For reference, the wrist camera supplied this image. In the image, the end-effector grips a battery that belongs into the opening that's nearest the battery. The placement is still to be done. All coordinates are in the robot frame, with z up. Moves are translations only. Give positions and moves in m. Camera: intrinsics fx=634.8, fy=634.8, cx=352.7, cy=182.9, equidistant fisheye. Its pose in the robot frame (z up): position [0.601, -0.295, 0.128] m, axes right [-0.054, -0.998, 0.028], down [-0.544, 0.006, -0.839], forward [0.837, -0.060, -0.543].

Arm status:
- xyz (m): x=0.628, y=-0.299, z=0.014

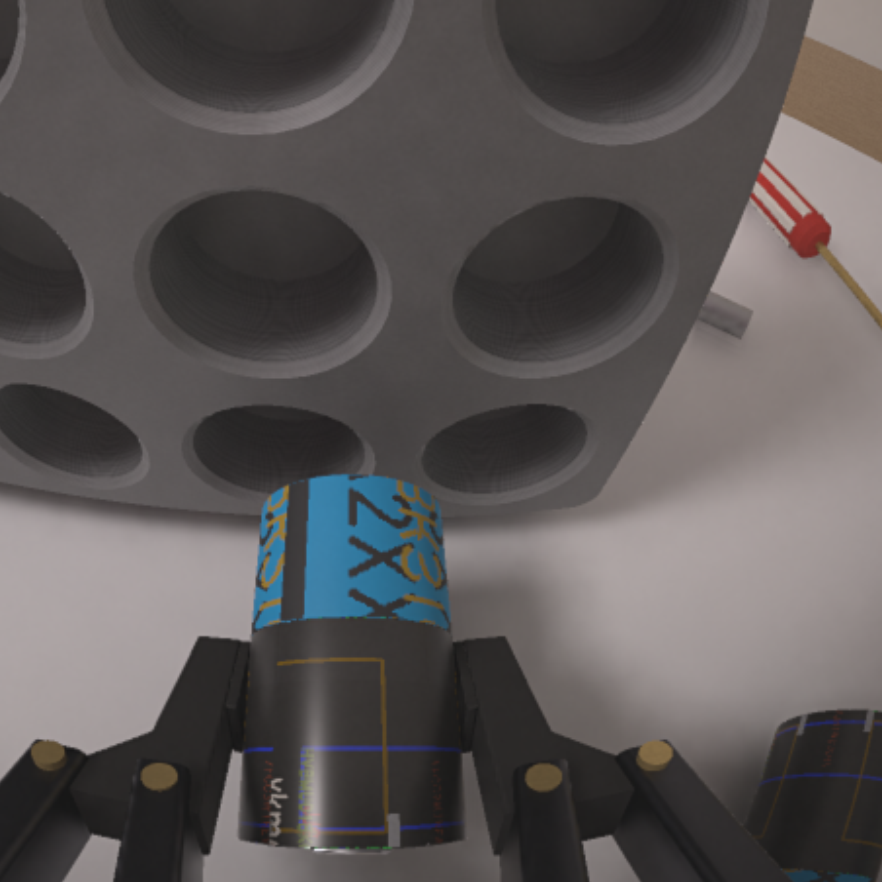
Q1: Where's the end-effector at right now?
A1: x=0.628, y=-0.299, z=0.014
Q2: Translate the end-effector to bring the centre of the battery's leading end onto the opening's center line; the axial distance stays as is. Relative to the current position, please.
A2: x=0.001, y=0.015, z=0.000
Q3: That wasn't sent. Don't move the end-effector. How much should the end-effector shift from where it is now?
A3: x=0.000, y=0.000, z=0.000
